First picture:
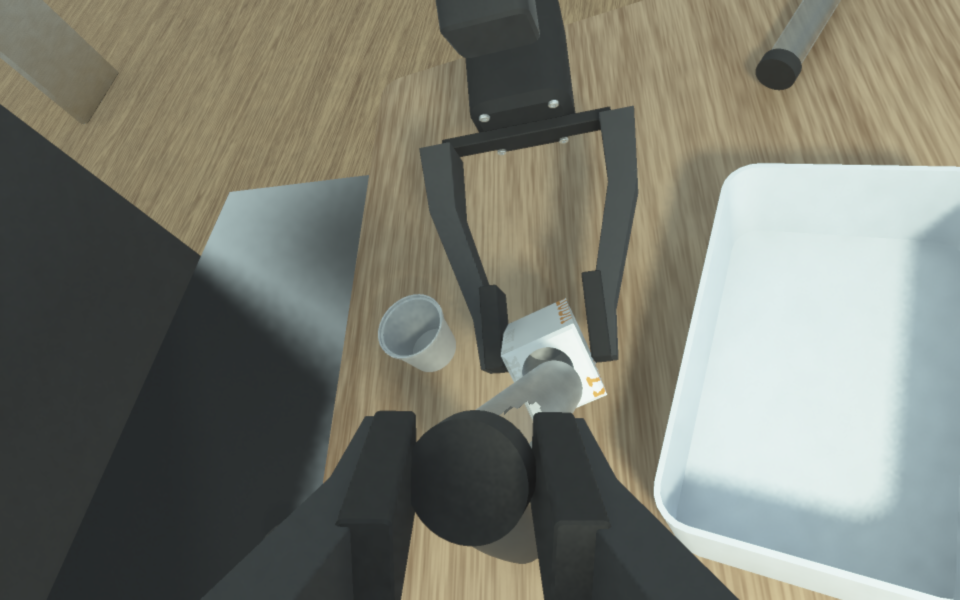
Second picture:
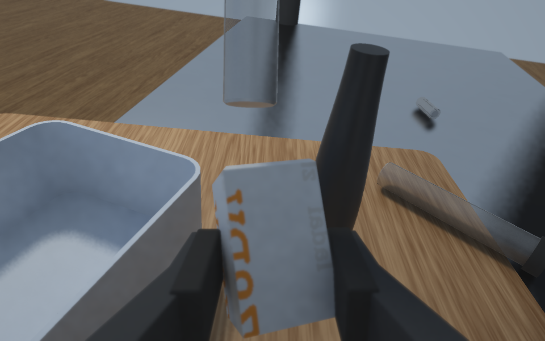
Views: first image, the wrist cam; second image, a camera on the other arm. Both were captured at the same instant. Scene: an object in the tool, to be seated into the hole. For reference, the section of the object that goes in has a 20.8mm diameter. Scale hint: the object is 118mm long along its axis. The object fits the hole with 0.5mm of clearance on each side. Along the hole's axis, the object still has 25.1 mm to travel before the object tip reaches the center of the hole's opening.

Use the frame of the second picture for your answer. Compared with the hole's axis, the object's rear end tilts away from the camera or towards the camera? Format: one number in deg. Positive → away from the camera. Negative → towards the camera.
-12
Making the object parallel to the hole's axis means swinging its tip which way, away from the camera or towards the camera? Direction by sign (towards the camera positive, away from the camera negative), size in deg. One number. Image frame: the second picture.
12
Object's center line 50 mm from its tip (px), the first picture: (530, 413)
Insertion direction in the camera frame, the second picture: [0.14, 0.98, -0.15]
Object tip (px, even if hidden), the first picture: (555, 387)
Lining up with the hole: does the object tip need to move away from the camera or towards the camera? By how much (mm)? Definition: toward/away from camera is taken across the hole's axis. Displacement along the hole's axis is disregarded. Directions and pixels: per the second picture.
Away, 1.8 mm
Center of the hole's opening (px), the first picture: (548, 372)
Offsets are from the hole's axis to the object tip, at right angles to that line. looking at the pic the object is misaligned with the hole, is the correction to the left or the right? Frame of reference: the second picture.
to the right
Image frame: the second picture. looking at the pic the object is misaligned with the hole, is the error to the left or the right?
to the left
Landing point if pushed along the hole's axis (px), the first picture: (552, 367)
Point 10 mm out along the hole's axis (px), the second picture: (260, 143)
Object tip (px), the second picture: (250, 104)
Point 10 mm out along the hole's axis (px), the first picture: (549, 380)
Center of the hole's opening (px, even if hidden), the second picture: (264, 168)
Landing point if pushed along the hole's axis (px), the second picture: (258, 168)
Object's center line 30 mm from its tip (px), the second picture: (251, 25)
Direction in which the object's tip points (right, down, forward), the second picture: [-0.02, 1.00, 0.05]
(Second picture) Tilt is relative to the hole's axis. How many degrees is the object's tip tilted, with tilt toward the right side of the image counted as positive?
-9°
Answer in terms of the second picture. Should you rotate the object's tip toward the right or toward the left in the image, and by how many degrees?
Toward the right, 9°
